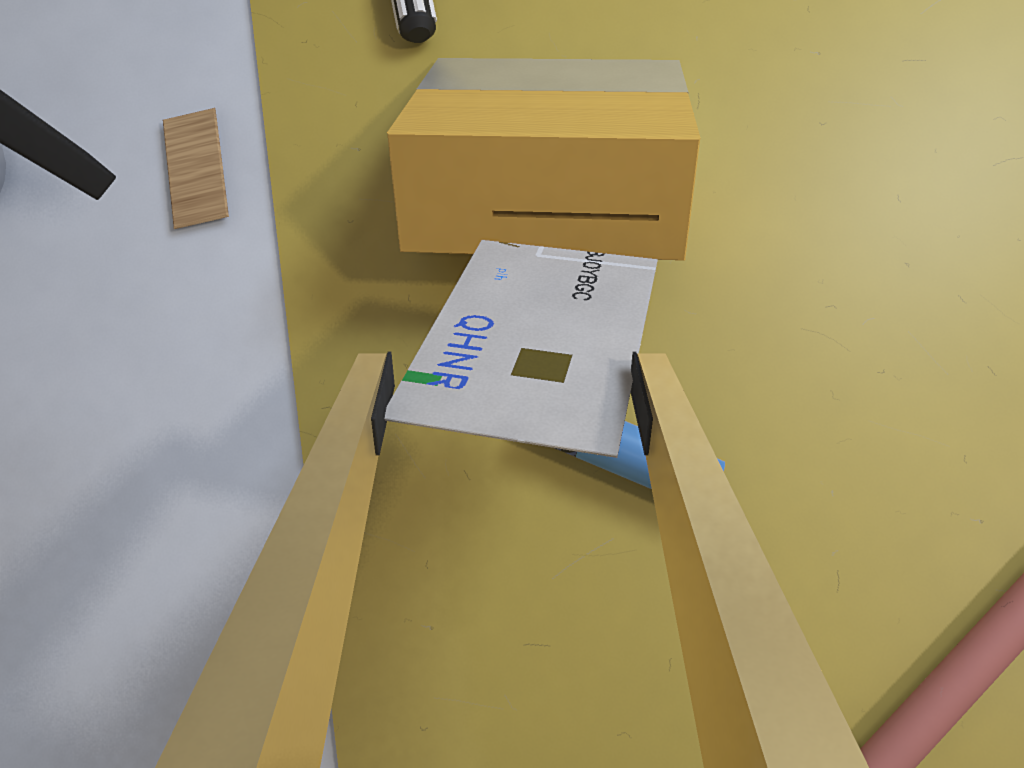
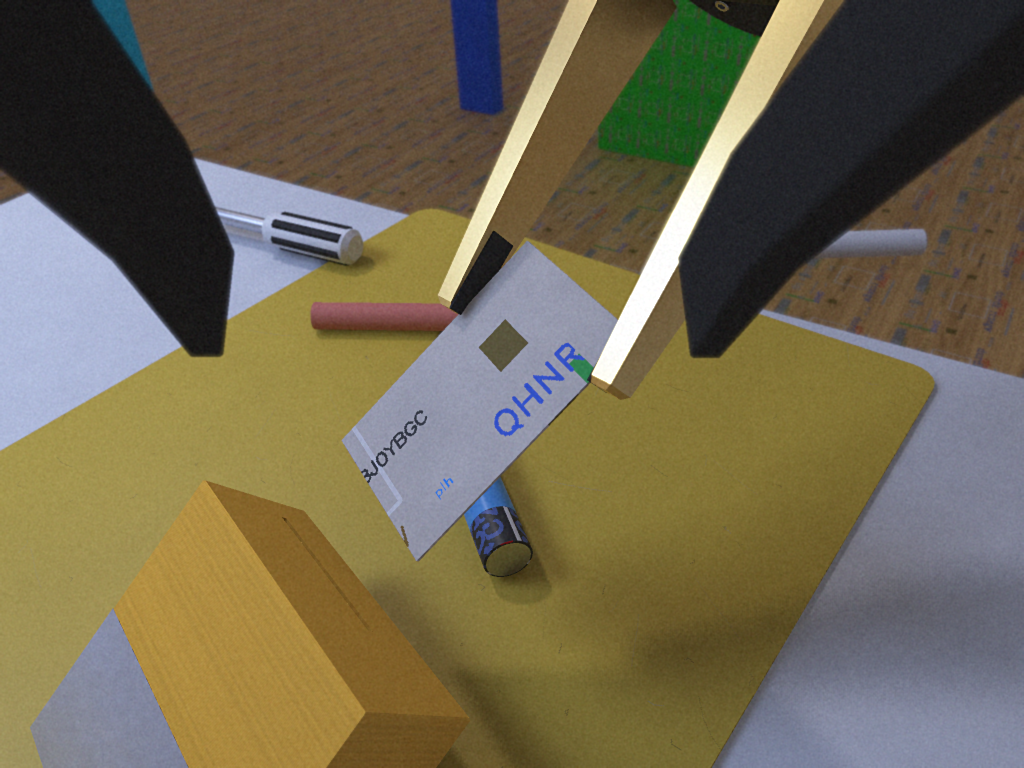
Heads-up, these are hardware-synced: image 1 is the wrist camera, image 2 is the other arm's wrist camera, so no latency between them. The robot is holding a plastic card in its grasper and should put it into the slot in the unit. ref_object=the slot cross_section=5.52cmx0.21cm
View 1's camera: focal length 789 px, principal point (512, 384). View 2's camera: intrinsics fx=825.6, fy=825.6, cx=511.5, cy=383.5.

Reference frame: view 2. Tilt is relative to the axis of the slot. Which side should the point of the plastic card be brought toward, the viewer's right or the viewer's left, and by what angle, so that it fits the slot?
The viewer's right, 8°
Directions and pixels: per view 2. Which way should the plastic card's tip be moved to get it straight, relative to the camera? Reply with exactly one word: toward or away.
toward
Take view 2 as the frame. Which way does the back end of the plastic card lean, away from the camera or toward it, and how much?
Toward the camera, 4 degrees.
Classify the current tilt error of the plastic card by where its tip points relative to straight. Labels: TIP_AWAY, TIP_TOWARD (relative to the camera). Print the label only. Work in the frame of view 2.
TIP_AWAY
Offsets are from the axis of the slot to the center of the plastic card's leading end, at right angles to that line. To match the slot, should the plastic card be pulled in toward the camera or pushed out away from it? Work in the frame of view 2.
Pushed out
